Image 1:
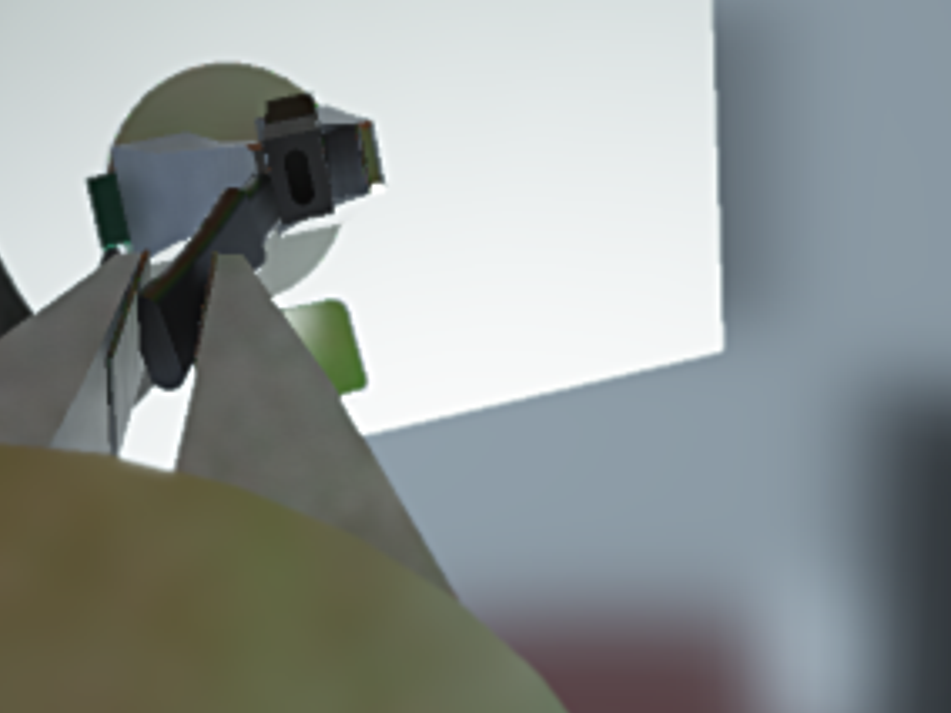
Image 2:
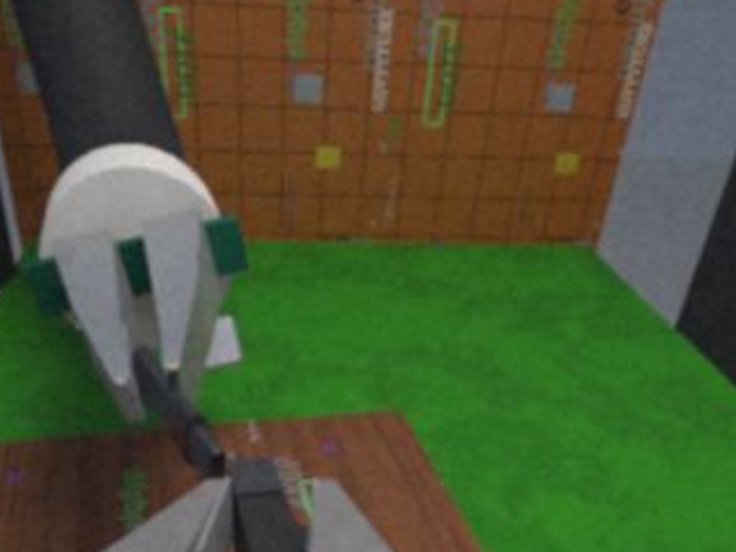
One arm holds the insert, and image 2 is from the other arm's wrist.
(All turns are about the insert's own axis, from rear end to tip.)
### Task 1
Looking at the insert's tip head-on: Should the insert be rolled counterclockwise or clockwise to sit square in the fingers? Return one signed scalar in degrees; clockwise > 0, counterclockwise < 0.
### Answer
-18
